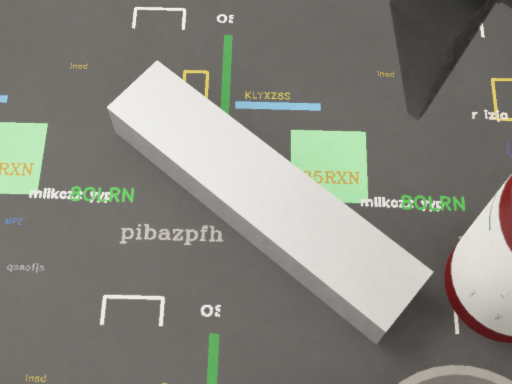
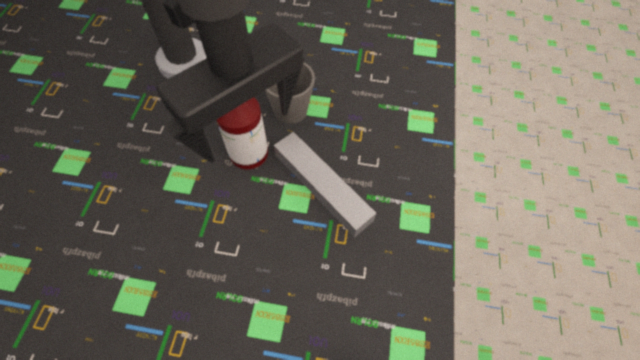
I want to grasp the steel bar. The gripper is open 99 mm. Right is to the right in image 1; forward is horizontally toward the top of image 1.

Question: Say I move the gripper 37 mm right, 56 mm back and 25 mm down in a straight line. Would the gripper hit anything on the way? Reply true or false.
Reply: false
